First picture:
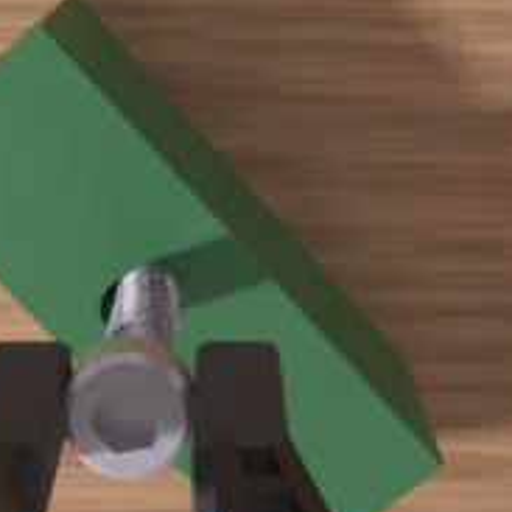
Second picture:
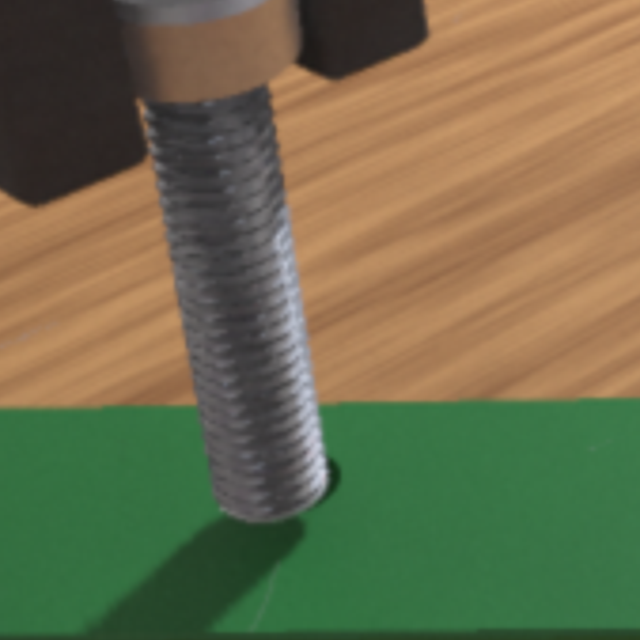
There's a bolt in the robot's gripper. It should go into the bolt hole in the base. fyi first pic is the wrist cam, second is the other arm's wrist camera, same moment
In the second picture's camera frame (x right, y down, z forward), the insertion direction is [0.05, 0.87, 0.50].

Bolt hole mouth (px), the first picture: (131, 308)
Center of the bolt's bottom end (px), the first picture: (148, 295)
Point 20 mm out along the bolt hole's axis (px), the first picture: (119, 377)
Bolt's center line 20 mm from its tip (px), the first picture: (140, 345)
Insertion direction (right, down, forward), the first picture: [0.00, -0.22, 0.98]
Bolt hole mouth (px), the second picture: (282, 484)
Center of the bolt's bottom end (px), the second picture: (271, 488)
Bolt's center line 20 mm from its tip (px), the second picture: (233, 257)
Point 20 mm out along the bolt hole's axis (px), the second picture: (231, 246)
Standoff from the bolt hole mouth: 2.3 mm
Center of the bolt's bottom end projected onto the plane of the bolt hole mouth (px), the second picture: (277, 514)
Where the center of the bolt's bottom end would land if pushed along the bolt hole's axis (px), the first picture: (149, 288)
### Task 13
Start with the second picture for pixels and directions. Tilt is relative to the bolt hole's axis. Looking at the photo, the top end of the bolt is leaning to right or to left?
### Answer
right
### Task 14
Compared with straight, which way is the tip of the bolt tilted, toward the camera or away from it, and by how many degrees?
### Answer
Away from the camera, 5.6°
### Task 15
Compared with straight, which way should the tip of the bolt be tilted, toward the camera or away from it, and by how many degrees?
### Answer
Toward the camera, 5.6°
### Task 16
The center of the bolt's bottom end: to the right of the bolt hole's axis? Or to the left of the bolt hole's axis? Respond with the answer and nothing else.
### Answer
Left
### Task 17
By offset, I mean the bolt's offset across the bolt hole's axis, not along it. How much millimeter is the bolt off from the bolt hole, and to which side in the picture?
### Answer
0.8 mm to the left
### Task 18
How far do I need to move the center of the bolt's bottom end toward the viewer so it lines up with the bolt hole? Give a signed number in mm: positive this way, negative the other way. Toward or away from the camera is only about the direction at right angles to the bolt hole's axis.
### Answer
-3.5
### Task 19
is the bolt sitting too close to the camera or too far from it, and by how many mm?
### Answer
too close to the camera, 3.5 mm
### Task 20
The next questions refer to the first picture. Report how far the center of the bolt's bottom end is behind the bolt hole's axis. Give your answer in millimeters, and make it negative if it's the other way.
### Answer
-3.1
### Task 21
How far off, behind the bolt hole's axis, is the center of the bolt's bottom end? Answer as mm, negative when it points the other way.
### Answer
-3.1
